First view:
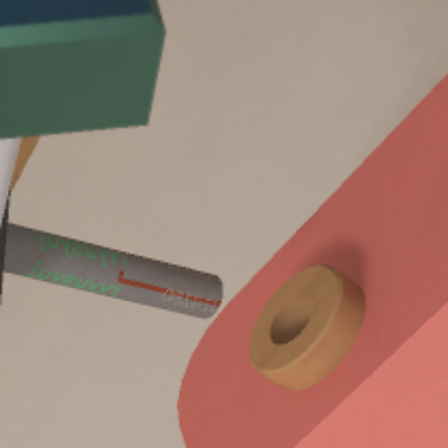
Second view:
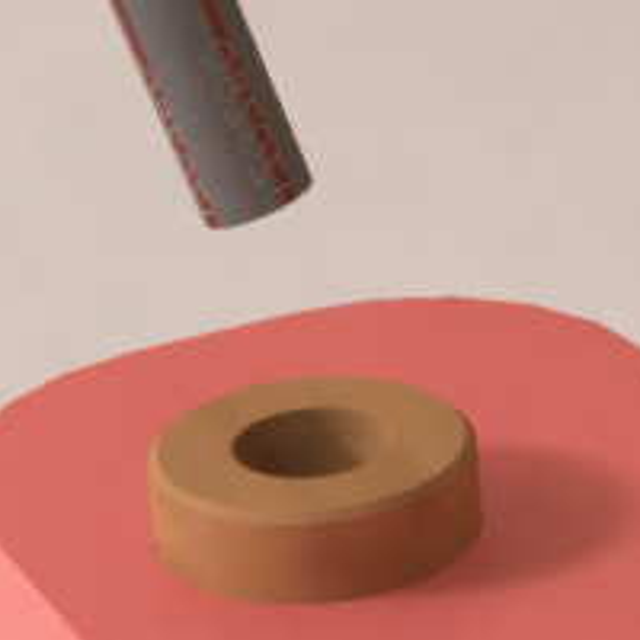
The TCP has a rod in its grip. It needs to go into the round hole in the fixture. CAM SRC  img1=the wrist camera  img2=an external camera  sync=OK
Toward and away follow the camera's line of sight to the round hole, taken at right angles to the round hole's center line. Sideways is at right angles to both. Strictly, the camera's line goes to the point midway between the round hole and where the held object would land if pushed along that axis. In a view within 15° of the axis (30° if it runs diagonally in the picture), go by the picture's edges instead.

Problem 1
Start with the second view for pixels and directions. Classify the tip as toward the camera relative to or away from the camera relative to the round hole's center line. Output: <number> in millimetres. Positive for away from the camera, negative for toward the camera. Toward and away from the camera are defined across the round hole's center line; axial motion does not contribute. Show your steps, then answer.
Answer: The second view: tip at (258, 201), round hole at (311, 442)
The first view: tip at (208, 296), round hole at (292, 317)
Let g be the gap along the axis, d the offset away from the second view's camera, and s the offset to the right in the second view
s ≈ -1.3 mm
In the second view it looks 10.2 mm out along the axis: 0.9 g + 0.43 d = 10.2
In the first view it looks 3.2 mm across the axis (down is positive): 0.8 d - 0.6 s = 3.2
Solving: g = 9.9 mm, d = 3.0 mm
=> 3.0
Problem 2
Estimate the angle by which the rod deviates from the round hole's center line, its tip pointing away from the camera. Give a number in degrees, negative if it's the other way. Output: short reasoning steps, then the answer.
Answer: If it were straight, the rod would be seen about 67° from end-on
It's seen about 75° from end-on
Its tail end leans 75 - 67 = 8° away from the camera, so its tip points toward the camera
=> -8
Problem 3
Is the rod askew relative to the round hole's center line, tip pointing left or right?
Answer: right
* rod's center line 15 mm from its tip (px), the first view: (98, 269)
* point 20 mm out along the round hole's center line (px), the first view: (160, 226)
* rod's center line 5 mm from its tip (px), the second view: (213, 94)
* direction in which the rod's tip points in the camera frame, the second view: [0.38, 0.83, 0.40]
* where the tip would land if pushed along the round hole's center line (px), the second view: (278, 415)
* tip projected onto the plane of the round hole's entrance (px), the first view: (272, 339)
